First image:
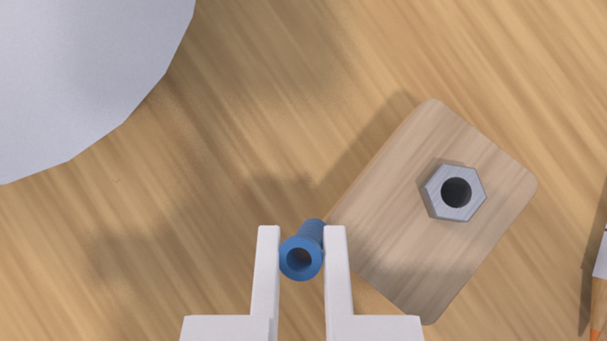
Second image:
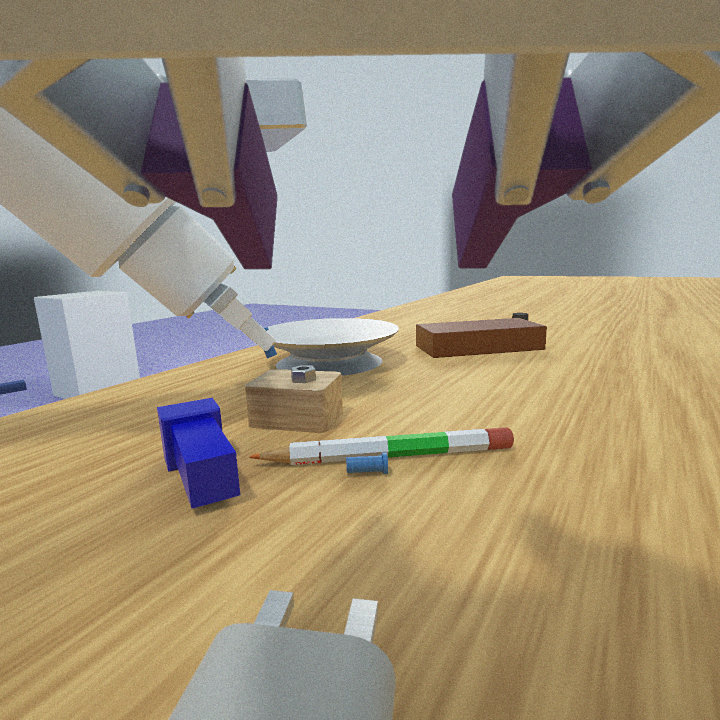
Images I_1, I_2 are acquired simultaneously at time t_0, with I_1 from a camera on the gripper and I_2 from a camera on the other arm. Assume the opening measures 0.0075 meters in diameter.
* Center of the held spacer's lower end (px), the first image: x=314, y=232
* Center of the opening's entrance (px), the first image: x=456, y=192
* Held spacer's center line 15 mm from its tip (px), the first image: x=301, y=254
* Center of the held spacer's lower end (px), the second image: x=272, y=356
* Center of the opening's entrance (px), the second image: x=302, y=368
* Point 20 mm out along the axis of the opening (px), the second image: x=300, y=333
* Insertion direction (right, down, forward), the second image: [0.03, 0.97, 0.24]
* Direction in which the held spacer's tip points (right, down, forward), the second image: [0.36, 0.92, 0.16]
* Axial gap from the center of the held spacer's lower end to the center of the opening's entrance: 1 mm
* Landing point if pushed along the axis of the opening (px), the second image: x=272, y=358
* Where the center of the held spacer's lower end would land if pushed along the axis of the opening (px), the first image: x=314, y=231
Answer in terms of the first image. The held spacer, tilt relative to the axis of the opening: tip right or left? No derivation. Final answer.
Right
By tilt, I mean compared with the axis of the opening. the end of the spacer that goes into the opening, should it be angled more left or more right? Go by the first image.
left
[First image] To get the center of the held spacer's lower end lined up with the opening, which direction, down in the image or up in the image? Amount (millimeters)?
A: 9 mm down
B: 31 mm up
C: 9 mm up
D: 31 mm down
C
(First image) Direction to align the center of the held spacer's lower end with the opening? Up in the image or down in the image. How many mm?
Up, 9 mm
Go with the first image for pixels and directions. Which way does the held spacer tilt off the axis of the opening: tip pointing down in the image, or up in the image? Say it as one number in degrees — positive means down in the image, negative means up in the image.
-16.1
